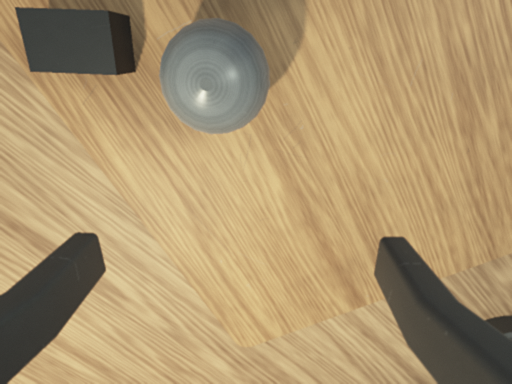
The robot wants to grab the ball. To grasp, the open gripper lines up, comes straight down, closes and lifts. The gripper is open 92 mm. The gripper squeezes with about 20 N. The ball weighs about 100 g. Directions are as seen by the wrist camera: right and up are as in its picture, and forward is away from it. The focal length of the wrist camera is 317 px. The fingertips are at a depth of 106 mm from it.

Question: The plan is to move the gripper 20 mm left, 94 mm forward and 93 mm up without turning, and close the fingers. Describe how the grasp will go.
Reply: It's held firmly, and lifts cleanly.

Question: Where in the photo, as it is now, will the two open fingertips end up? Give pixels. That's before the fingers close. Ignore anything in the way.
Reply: [142, 78] and [287, 77]

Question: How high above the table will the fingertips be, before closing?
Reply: 38 mm
